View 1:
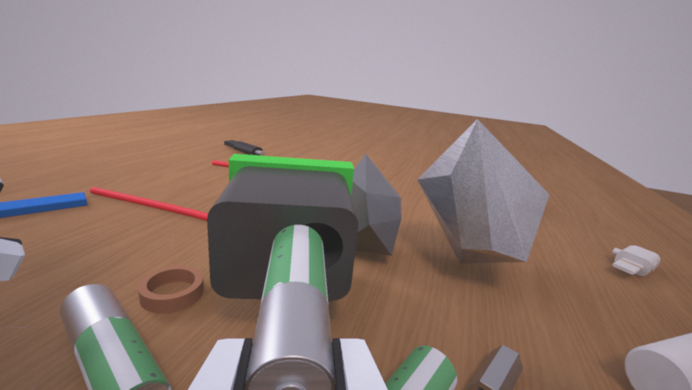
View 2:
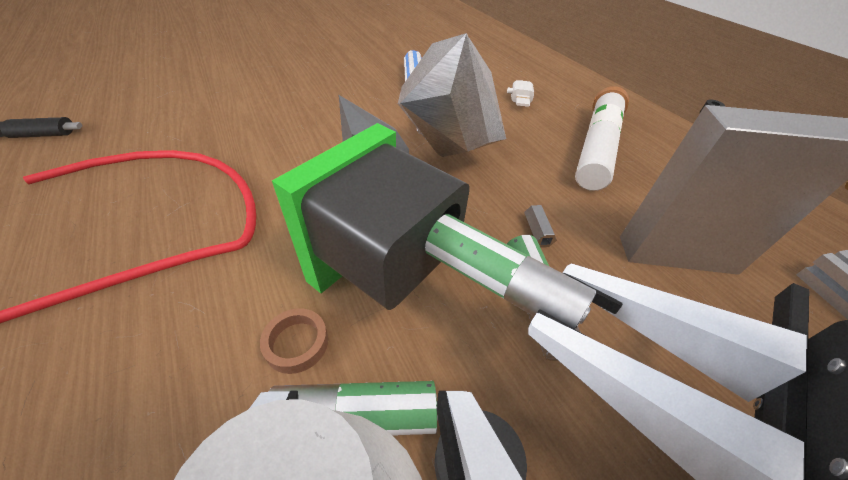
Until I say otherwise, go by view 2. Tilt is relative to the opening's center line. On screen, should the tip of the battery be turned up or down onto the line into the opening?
up
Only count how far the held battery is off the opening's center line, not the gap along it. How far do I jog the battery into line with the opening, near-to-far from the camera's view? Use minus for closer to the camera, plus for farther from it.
+4.8 mm
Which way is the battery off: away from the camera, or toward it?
toward
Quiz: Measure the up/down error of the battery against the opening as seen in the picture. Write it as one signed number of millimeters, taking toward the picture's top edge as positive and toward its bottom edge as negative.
-5.7 mm
